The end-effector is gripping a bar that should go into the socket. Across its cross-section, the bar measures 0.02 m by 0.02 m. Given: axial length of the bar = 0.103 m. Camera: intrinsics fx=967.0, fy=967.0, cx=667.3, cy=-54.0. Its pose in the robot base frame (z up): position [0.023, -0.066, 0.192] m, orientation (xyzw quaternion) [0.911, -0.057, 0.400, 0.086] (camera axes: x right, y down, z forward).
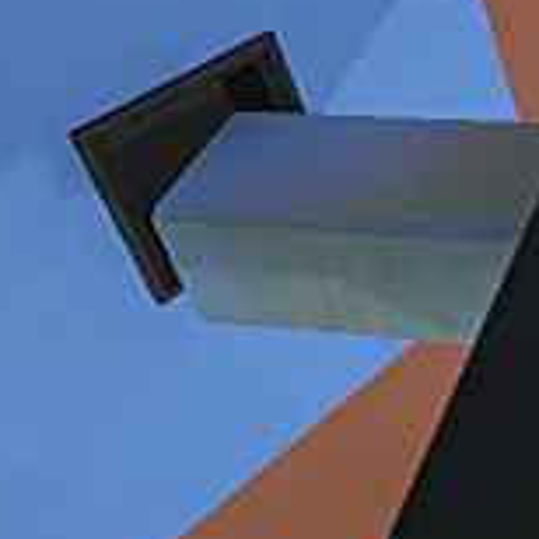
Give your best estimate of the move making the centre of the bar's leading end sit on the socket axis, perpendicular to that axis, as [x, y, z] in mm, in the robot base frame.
[3.2, 3.7, 0.0]

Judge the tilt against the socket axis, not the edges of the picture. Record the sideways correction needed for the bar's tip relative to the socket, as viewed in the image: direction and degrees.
Right, 32.1°

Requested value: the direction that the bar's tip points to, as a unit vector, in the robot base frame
[-0.53, 0.00, -0.85]

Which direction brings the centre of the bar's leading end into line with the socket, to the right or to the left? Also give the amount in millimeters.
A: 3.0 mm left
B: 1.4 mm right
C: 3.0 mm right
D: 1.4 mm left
C

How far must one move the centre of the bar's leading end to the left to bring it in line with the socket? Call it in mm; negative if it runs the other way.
-3.0

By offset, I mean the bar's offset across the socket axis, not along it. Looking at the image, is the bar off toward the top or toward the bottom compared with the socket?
It's off toward the bottom of the image.

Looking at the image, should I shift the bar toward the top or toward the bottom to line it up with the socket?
Shift it toward the top of the image.

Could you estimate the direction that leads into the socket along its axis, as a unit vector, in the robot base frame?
[0.00, 0.00, -1.00]

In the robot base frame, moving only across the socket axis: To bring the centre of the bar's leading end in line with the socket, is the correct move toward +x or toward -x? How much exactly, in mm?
+x, 3.2 mm

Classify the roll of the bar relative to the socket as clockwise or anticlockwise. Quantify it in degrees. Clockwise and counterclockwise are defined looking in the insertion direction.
Anticlockwise, 4.1°
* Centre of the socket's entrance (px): (219, 165)
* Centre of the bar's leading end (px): (221, 214)
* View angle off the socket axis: 29.2°
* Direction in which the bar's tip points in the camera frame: [-0.98, 0.00, 0.18]
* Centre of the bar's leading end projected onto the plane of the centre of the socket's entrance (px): (199, 198)
